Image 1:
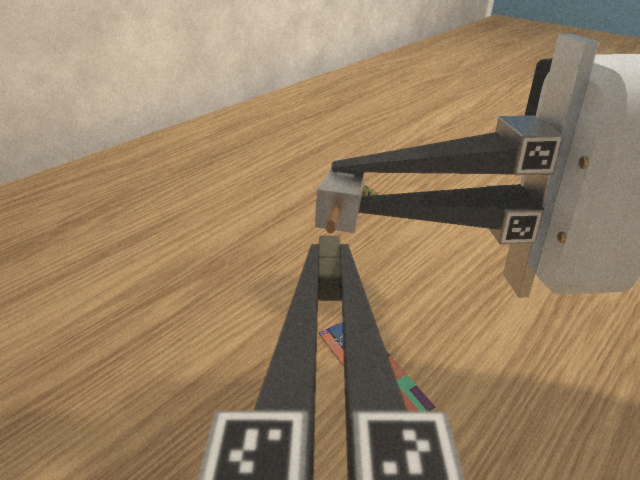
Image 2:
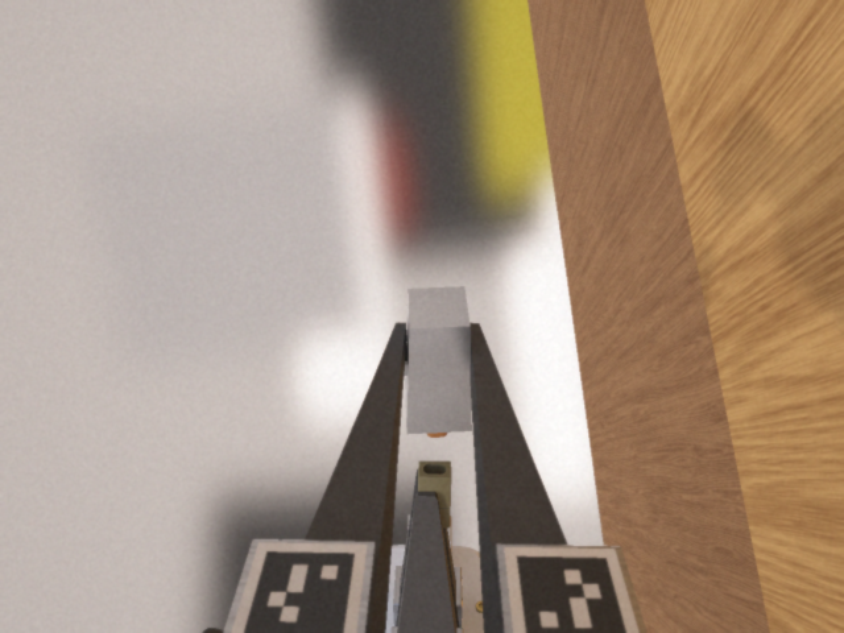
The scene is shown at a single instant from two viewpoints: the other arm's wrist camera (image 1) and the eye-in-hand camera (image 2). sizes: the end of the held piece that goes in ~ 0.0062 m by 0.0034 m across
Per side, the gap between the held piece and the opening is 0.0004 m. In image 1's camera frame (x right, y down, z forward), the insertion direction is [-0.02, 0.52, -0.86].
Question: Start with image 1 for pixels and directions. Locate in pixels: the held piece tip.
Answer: (330, 226)

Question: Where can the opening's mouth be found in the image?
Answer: (329, 247)

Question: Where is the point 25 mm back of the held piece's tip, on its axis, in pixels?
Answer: (341, 198)

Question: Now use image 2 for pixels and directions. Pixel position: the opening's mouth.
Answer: (434, 468)

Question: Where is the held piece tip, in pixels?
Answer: (437, 432)

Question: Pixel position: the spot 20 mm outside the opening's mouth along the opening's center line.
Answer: (435, 420)

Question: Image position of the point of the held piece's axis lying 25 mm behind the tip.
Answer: (437, 377)

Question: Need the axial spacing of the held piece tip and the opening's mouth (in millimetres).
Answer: 15.6 mm

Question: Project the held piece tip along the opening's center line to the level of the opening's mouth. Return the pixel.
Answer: (436, 469)

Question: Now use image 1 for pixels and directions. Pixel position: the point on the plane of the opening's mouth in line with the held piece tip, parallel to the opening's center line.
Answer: (330, 248)

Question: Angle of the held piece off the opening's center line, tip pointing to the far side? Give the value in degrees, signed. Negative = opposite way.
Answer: 0

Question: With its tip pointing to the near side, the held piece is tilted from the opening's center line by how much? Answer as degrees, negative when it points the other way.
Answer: 0

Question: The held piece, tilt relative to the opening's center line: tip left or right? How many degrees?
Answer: Left, 11°

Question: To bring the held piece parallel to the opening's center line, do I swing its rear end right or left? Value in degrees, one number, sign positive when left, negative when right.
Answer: 11

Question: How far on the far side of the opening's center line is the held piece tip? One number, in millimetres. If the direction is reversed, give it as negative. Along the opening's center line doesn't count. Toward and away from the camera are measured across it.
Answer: 0.6

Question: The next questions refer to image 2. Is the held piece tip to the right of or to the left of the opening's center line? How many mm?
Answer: Right, 0.6 mm
